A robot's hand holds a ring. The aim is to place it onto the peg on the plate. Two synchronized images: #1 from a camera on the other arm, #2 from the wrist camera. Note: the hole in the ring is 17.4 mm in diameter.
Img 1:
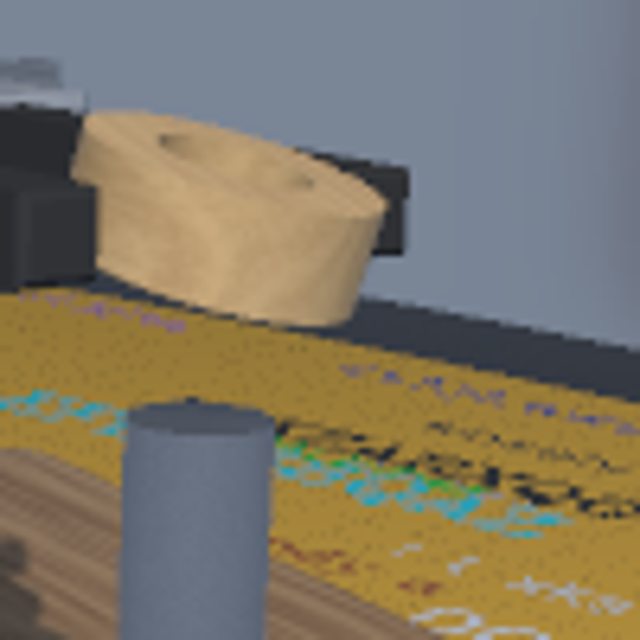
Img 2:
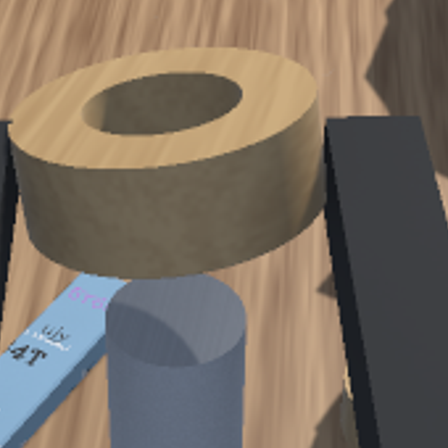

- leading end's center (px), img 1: (204, 269)
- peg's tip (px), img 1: (200, 418)
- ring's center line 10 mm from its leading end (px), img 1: (230, 181)
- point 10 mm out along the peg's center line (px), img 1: (203, 327)
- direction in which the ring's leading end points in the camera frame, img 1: [-0.26, 0.87, 0.41]
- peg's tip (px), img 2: (175, 316)
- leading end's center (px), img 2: (176, 205)
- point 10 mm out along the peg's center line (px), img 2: (175, 250)
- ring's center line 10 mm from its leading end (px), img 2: (164, 121)
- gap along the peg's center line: 16.4 mm
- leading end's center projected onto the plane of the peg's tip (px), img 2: (176, 316)
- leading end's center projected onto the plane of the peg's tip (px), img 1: (198, 418)
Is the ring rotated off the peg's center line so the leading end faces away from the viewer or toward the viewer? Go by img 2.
toward
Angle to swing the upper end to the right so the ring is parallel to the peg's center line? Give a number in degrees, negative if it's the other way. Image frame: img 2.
+7
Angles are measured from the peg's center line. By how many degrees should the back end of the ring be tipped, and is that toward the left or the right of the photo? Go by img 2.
7°, toward the right.
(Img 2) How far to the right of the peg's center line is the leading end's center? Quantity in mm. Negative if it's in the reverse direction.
+0.2
